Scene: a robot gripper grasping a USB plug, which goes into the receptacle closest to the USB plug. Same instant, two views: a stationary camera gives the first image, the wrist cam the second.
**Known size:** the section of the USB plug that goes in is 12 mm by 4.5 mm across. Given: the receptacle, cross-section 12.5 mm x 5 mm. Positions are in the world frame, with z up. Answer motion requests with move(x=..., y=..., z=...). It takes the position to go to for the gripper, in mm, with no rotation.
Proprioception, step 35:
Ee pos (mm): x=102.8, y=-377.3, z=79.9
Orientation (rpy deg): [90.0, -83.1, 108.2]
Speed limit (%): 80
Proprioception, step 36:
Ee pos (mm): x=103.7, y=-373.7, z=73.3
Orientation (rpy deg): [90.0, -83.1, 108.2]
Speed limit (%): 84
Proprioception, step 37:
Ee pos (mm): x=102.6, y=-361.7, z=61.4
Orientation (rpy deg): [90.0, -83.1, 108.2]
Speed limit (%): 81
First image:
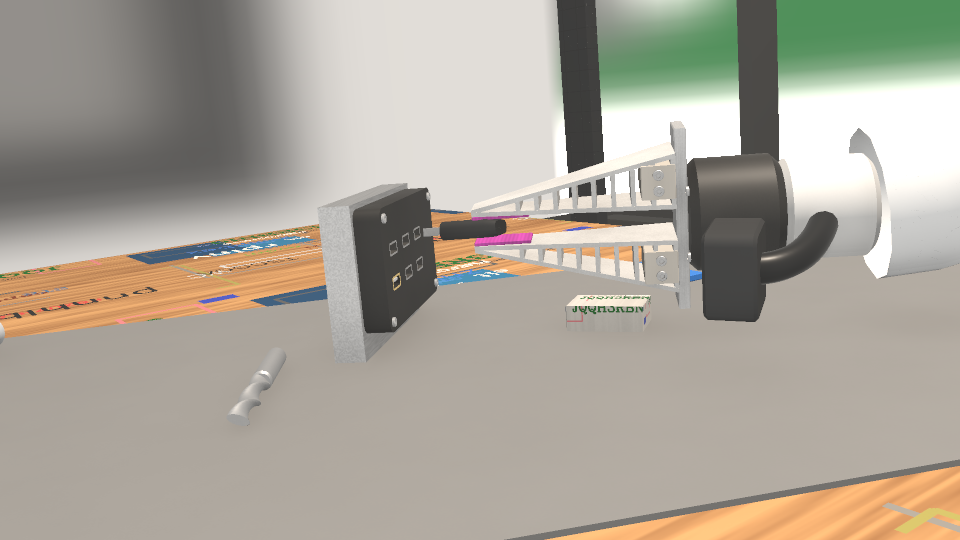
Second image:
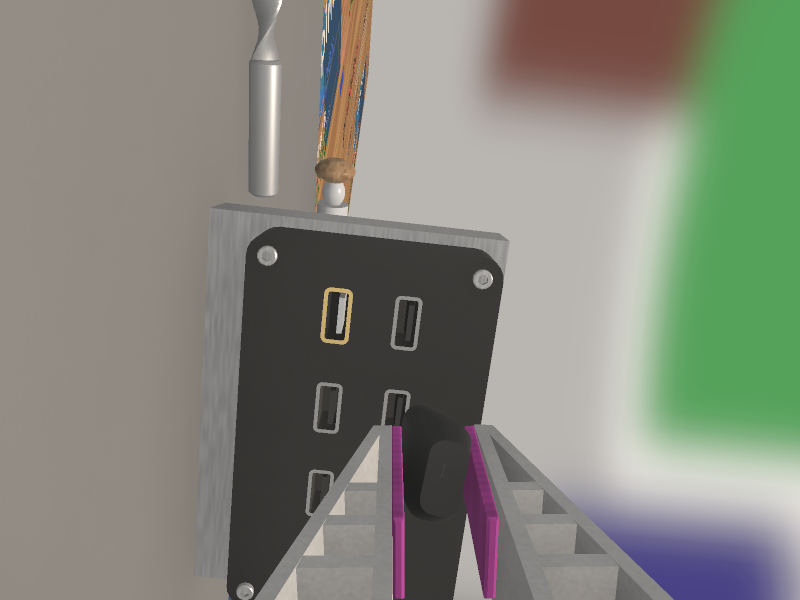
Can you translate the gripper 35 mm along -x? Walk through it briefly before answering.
Now at x=102.6, y=-361.7, z=61.4
Move by x=-35.0, y=0.0, z=0.0
x: 102.6 - 35.0 = 67.6
y: -361.7 + 0.0 = -361.7
z: 61.4 + 0.0 = 61.4
So: move(x=67.6, y=-361.7, z=61.4)
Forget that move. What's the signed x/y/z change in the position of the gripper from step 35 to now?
x=-0.2, y=15.6, z=-18.5
